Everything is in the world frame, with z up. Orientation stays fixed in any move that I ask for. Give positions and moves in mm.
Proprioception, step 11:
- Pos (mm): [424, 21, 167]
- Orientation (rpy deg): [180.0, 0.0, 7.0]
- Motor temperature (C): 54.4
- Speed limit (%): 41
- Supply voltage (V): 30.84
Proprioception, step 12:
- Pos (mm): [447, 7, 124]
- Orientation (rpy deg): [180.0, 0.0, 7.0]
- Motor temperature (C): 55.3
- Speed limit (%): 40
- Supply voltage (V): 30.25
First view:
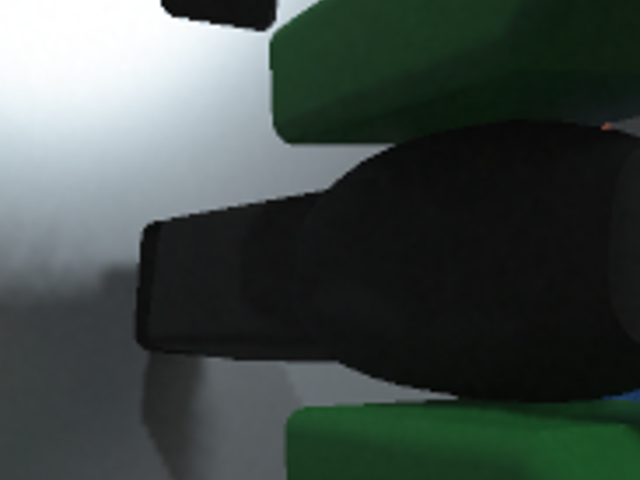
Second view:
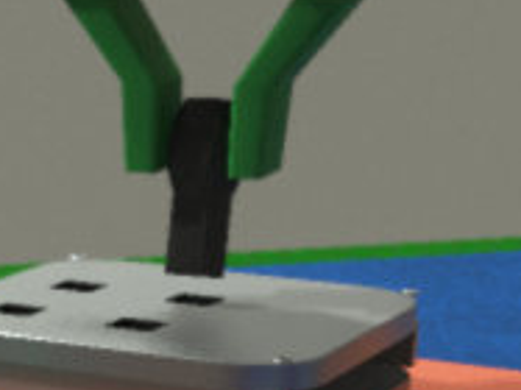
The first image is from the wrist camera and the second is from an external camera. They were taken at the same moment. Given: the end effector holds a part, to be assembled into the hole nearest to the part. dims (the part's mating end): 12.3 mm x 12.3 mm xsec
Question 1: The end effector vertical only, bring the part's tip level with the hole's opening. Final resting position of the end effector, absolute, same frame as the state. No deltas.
[447, 7, 117]
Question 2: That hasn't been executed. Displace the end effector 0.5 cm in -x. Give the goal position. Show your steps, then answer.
Now at [447, 7, 124]
Move by [-5, 0, 0]
x: 447 - 5 = 442
y: 7 + 0 = 7
z: 124 + 0 = 124
Final answer: [442, 7, 124]
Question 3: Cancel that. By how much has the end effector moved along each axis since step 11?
[23, -14, -43]
